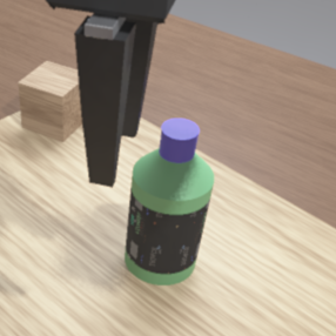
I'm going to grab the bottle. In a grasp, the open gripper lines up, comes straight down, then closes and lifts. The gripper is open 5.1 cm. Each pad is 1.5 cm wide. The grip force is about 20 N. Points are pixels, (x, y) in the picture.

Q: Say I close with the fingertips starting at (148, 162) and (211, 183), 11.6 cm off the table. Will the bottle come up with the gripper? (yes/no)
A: no
